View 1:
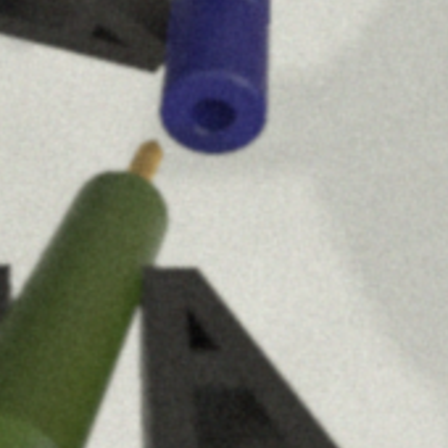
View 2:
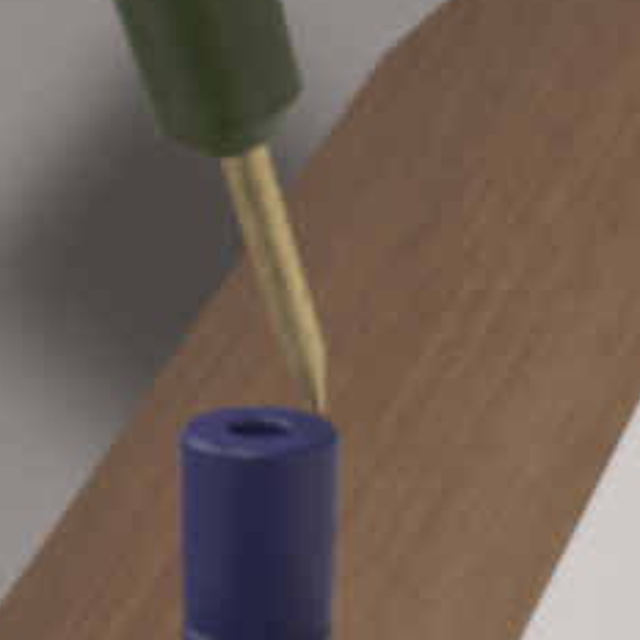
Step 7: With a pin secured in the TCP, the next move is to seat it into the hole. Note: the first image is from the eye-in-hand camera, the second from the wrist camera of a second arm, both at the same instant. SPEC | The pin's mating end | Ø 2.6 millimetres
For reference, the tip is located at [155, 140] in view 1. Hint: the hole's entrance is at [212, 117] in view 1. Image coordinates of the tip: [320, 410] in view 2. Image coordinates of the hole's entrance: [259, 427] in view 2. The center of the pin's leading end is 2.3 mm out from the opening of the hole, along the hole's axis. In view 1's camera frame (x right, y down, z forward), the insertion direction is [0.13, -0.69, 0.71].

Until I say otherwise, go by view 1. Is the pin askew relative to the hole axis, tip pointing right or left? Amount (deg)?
6 degrees right

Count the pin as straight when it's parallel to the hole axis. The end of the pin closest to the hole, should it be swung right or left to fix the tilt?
It should be swung left.

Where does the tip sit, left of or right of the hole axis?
left

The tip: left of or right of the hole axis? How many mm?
5 mm left

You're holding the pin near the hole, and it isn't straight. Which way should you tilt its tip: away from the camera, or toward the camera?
toward

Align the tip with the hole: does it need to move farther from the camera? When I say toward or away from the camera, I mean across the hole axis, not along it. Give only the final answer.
no

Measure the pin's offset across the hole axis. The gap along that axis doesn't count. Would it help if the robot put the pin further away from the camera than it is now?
No

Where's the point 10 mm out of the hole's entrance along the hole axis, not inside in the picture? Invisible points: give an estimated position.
[207, 187]

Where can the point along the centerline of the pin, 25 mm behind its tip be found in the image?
[108, 241]

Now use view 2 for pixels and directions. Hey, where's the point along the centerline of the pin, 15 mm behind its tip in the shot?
[253, 186]

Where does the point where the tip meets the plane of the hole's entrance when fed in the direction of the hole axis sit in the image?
[319, 445]

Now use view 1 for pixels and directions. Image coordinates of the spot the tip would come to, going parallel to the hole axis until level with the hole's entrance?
[157, 125]

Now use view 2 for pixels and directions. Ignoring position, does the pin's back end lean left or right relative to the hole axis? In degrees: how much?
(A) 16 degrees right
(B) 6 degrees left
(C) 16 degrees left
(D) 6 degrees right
C

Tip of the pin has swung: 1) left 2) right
2
